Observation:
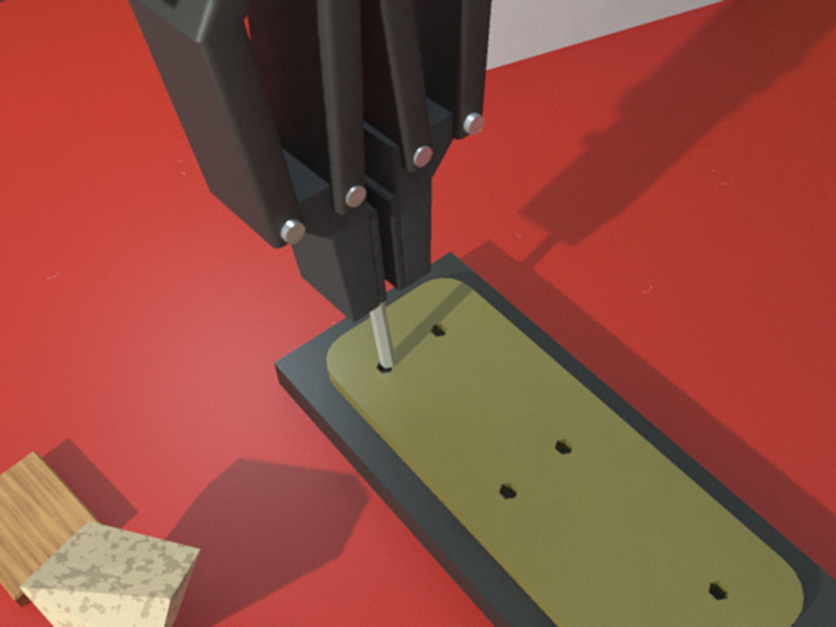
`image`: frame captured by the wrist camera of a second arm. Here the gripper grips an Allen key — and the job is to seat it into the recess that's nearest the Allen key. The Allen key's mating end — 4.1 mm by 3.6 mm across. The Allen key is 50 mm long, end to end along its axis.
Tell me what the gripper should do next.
Tilt the Allen key's top 4.5 deg right and 5.8 deg toward the camera, pivoting on its leading end. Move the Allen key 0.9 mm left and 0.8 mm toward the camera. Then push it straight in.
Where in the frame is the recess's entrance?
(385, 366)
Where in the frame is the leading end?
(388, 363)
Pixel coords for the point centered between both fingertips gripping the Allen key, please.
(365, 273)
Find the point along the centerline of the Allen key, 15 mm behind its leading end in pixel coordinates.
(380, 324)
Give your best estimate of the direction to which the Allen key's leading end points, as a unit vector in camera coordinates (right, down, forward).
[0.10, 0.70, 0.71]
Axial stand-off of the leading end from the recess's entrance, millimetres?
0.4 mm
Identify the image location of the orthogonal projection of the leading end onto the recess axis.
(384, 365)
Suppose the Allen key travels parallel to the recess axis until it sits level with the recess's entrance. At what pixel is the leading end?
(388, 363)
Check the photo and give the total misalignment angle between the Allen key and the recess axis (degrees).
7.3
